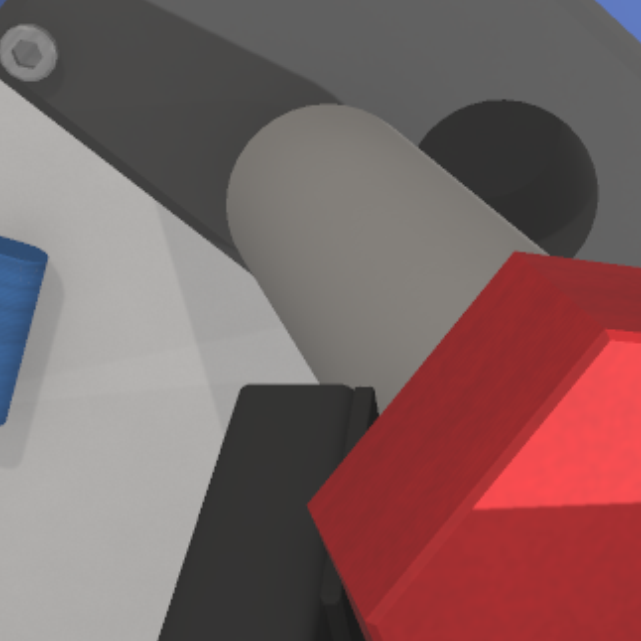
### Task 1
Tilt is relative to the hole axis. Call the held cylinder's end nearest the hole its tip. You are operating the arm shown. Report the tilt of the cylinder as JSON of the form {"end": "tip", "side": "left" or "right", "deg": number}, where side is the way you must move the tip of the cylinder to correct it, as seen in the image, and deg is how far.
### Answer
{"end": "tip", "side": "right", "deg": 13}
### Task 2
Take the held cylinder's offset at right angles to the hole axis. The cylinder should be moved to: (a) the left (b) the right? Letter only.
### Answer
b
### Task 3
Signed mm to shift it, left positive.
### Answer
-21.3 mm
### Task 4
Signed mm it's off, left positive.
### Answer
21.3 mm
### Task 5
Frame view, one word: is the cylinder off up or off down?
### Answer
up
